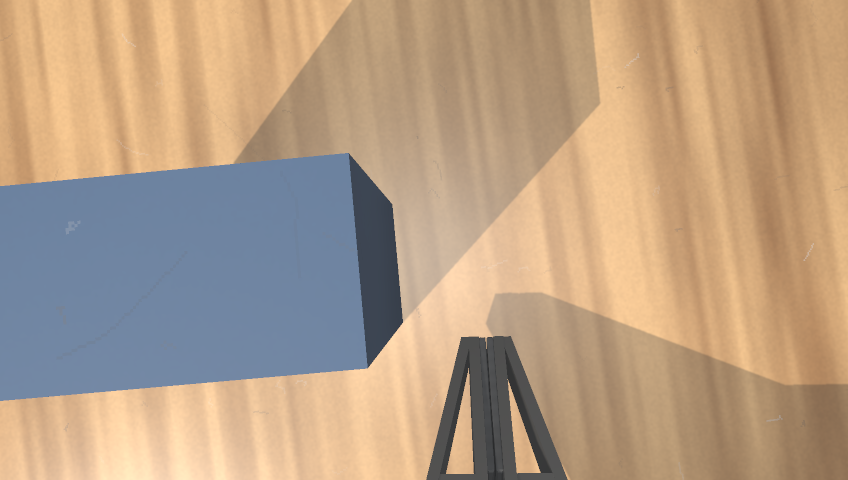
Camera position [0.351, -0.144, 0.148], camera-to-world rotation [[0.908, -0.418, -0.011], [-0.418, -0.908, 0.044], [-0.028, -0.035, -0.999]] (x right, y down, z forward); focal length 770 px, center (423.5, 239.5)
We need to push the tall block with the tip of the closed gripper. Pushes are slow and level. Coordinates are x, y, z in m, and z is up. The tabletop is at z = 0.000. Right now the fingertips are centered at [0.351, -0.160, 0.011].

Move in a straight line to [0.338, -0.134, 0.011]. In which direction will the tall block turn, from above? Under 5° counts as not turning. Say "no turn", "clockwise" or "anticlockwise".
anticlockwise
